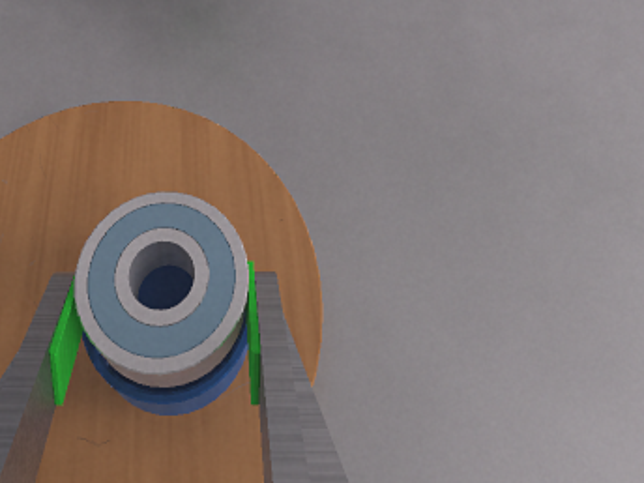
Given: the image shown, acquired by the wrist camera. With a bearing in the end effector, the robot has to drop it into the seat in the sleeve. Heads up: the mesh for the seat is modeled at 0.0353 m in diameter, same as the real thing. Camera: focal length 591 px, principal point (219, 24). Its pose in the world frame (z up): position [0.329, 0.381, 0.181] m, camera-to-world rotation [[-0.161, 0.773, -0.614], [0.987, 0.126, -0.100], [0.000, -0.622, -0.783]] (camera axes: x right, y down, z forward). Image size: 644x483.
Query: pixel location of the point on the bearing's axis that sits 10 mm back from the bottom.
(164, 283)

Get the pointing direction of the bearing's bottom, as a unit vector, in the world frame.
[0.00, 0.00, -1.00]

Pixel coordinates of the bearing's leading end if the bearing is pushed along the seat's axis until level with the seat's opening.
(168, 301)

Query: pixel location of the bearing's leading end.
(167, 296)

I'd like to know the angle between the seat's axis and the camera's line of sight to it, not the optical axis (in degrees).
14

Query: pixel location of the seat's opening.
(167, 300)

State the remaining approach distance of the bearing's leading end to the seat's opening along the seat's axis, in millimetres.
Can't tell exactly from nearly end-on: probably 0 to 14 mm. A side view would help.

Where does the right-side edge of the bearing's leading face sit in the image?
(245, 296)

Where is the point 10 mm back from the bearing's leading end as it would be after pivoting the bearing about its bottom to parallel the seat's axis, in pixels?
(164, 283)

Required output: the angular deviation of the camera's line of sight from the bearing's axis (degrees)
14

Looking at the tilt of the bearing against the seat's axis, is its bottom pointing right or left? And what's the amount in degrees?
0°

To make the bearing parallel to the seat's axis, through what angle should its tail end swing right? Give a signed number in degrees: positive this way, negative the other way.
0

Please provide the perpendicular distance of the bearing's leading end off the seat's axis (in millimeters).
0
